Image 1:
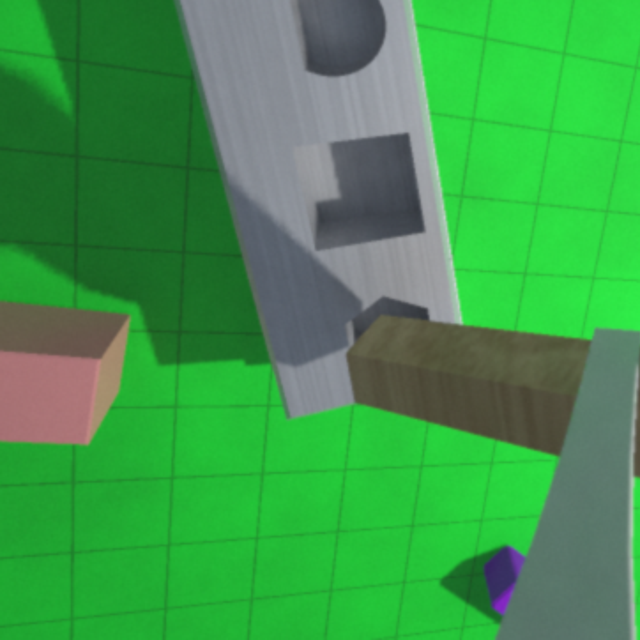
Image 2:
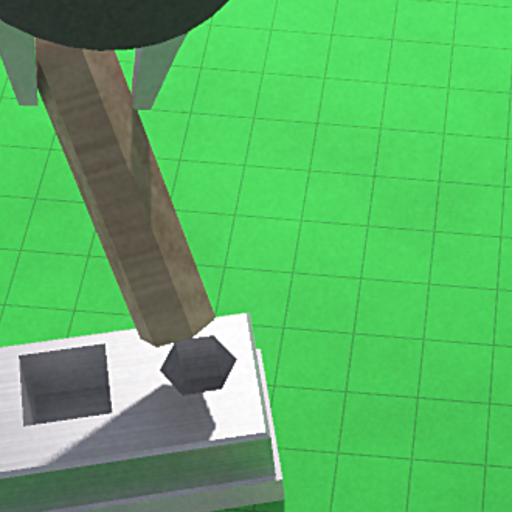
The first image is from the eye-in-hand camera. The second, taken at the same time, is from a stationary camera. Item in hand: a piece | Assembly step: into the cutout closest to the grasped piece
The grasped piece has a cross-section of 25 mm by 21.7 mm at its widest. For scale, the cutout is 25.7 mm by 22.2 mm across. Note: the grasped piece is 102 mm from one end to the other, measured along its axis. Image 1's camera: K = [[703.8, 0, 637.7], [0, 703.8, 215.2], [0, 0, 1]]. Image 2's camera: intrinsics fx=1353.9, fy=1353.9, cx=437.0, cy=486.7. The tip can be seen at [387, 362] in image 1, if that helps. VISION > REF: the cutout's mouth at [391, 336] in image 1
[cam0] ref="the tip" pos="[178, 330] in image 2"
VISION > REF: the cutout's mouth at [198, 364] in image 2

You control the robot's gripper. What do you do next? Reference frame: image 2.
Swing the piece's rear end 9° right and 34° toward the camera, pivoting on its tip. Roll it 4° counterclockwise, as seen from its rear end. Move the piece 3.9 mm right and 0.8 mm away from the camera. Then push it straight in.
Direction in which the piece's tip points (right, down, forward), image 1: [-0.79, 0.02, 0.62]
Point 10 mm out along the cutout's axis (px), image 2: [194, 346]
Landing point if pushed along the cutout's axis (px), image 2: [187, 369]
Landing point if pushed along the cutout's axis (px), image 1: [384, 325]
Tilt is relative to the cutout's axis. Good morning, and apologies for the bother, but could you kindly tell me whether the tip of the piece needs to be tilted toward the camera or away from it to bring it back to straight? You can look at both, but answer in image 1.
Toward
